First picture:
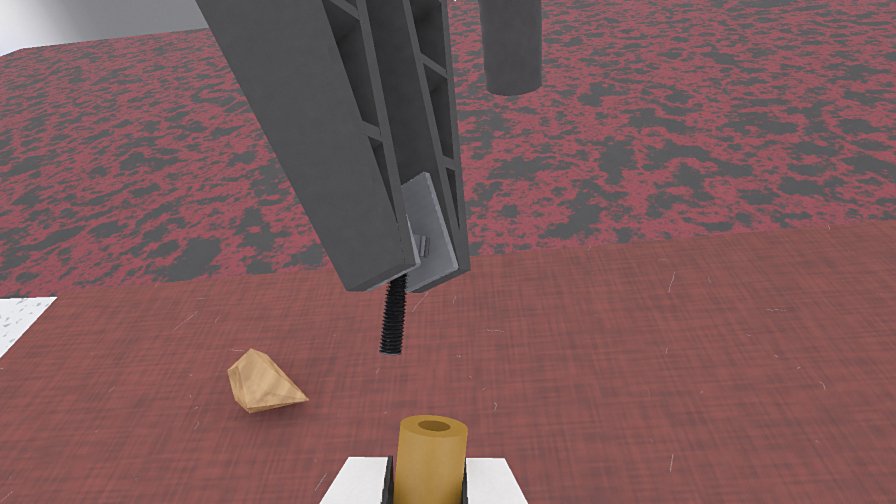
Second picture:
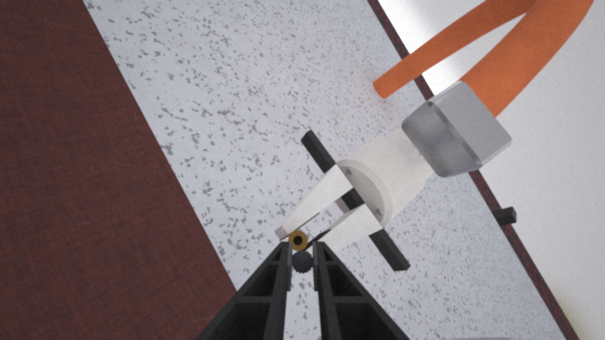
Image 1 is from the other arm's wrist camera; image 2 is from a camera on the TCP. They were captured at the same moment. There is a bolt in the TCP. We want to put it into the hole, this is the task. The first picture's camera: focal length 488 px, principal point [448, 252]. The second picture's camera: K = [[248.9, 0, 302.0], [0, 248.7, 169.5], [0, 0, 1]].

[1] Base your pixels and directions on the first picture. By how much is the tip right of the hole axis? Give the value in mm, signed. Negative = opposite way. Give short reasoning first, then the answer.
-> Tip at [390, 353], hole at [434, 425]
Gap along the axis ≈ 10.5 mm
Pushed straight in, it lands at [384, 415]
Its miss has a component of 50.8 px left
Scale that way ≈ 6.0 px/mm
Offset = 50.8 / 6.0 = 8.5 mm
Final answer: -8.5

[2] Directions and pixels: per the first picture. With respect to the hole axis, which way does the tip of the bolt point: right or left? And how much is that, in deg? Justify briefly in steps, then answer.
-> Tip at [390, 353]
10 mm back along its center line: [396, 294]
If it were straight, that would be at [396, 294]
The difference has a component of 0.1 px right
At about 5.86 px/mm, that's 0.1 / 5.86 = 0.0 mm
Its back end leans asin(0.0 / 10) = 0° that way
Final answer: 0°

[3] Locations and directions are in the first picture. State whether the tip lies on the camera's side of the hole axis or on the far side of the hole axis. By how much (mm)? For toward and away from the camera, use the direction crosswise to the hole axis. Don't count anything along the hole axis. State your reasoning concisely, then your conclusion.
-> Tip at [390, 353], hole at [434, 425]
Gap along the axis ≈ 10.5 mm
Pushed straight in, it lands at [384, 415]
Its miss has a component of 6.2 px away from the camera
Scale that way ≈ 1.9 px/mm
Offset = 6.2 / 1.9 = 3.3 mm
Final answer: Far side, 3.3 mm

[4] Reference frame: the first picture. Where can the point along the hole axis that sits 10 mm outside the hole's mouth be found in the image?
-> [440, 364]

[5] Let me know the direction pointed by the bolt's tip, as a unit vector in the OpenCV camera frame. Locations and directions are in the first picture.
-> [-0.10, 0.99, -0.03]

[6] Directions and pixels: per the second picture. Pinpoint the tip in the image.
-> [302, 258]

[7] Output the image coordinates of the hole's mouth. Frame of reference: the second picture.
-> [297, 240]

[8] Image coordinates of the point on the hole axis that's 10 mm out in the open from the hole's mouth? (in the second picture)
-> [297, 240]

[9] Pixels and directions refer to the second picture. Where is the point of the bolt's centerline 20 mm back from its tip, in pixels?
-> [302, 261]

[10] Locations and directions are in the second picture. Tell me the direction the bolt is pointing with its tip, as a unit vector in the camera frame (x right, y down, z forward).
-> [0.00, 0.27, 0.96]

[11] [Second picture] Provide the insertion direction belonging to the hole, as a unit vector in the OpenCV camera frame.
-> [0.00, 0.27, 0.96]

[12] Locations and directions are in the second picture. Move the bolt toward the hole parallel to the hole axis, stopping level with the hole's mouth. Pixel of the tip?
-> [302, 257]
